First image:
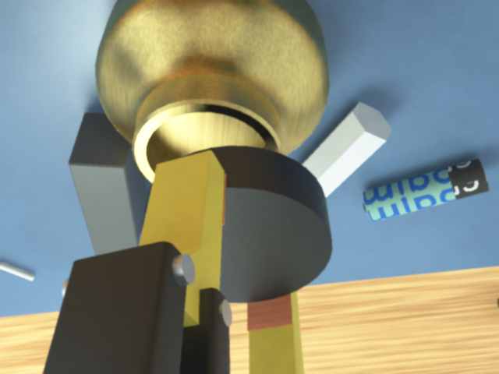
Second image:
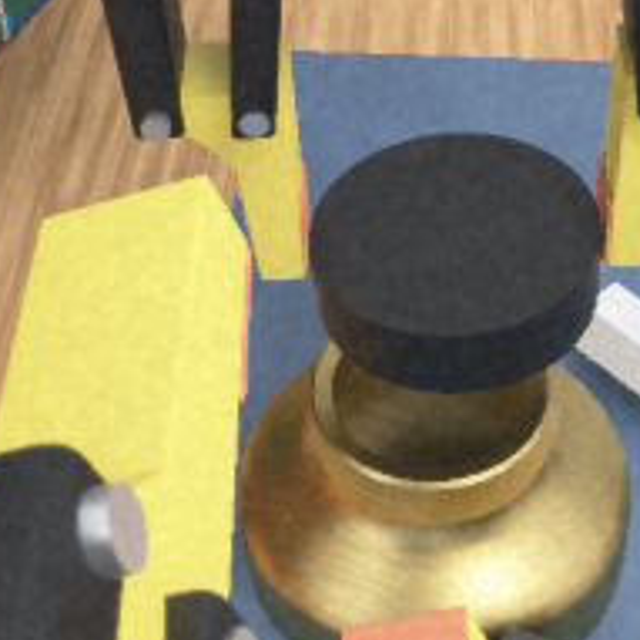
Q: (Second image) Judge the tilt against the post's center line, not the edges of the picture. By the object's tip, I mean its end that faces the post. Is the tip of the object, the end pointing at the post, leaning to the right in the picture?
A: Yes

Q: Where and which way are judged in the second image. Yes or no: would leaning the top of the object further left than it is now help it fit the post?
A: no

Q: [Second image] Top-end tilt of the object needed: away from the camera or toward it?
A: The top end needs tilting 1.8° toward the camera.

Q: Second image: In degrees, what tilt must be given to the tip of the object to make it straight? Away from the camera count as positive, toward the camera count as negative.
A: +1.8°

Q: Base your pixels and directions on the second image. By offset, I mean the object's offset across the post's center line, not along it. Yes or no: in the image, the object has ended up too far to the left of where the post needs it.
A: No

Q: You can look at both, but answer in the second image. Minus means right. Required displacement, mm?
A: 4.9 mm

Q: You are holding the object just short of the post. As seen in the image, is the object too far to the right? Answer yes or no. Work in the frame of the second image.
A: Yes

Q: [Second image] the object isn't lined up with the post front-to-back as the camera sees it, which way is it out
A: back, away from the camera

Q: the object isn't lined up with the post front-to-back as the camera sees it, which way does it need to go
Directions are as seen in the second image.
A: forward, toward the camera
